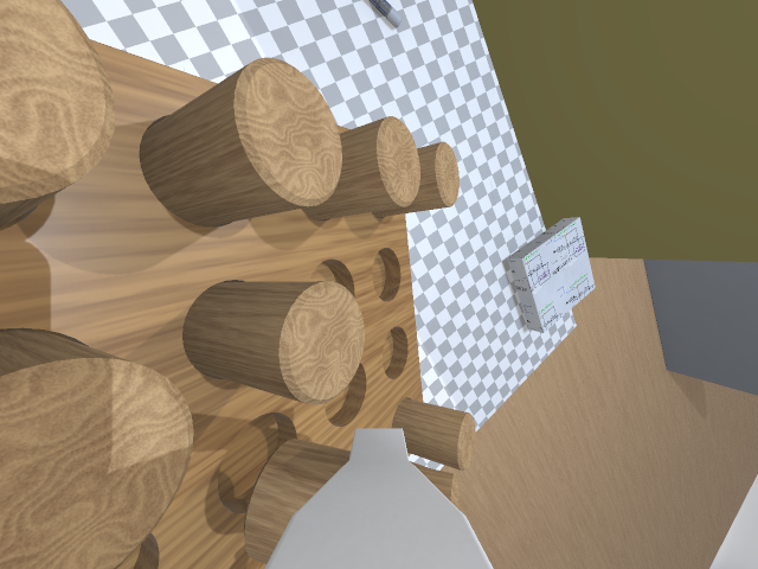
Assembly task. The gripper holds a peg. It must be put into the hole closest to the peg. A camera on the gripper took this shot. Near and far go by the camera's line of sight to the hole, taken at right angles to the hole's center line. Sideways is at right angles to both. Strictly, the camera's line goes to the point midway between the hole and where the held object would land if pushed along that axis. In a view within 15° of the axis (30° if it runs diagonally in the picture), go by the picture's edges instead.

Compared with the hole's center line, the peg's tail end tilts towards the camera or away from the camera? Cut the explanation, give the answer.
Away
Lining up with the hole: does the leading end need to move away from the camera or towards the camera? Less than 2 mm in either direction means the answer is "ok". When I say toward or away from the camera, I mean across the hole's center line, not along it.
Away
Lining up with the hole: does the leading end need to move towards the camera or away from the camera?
Away
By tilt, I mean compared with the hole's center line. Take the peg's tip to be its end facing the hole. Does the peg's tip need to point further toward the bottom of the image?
No
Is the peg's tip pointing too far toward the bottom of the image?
Yes
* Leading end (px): [276, 493]
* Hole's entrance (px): [262, 460]
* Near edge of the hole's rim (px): [231, 442]
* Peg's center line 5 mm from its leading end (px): [290, 497]
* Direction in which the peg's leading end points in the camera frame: [-0.95, -0.04, 0.30]
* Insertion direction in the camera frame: [-0.84, 0.00, 0.54]
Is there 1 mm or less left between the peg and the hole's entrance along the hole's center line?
No
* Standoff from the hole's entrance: 16 mm
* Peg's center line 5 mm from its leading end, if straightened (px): [287, 499]
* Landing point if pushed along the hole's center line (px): [244, 474]
